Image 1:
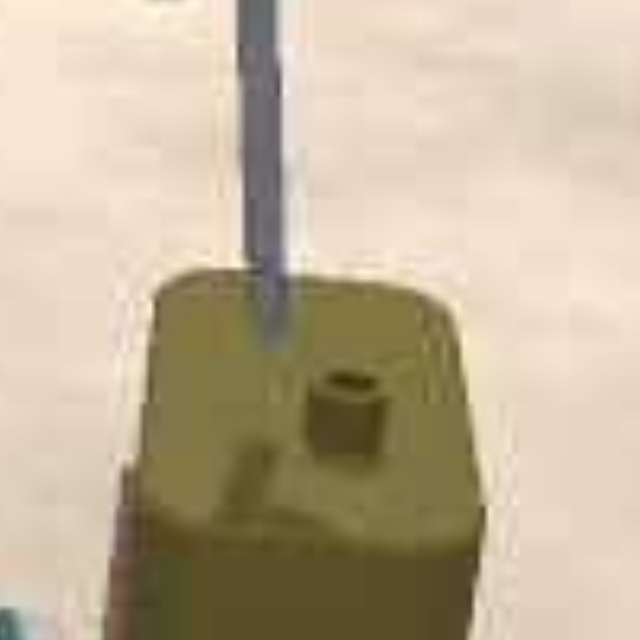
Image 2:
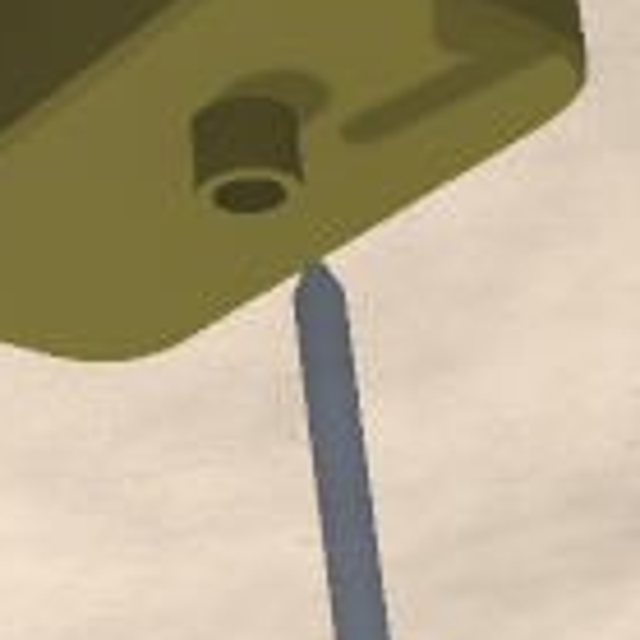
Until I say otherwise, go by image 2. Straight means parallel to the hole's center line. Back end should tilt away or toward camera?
toward
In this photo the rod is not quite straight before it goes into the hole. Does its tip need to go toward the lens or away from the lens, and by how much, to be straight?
Away from the lens, 9°
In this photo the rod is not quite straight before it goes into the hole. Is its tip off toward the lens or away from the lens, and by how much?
Toward the lens, 9°
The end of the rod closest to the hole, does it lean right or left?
It leans left.
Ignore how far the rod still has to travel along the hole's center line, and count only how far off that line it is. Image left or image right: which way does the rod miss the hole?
Image right
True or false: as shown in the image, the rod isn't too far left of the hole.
True
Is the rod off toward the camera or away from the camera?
away from the camera
